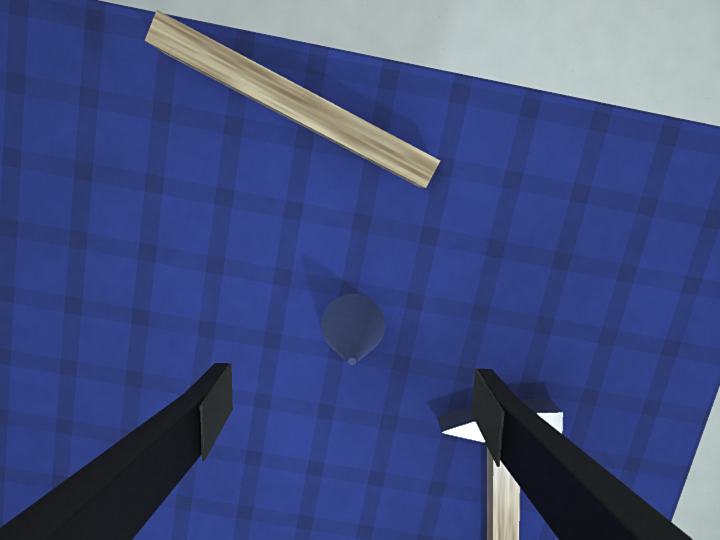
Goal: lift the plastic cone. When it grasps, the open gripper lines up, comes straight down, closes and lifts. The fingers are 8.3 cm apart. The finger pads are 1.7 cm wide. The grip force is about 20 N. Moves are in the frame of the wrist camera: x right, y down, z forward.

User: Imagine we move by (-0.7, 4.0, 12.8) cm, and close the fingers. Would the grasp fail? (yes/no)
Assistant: yes
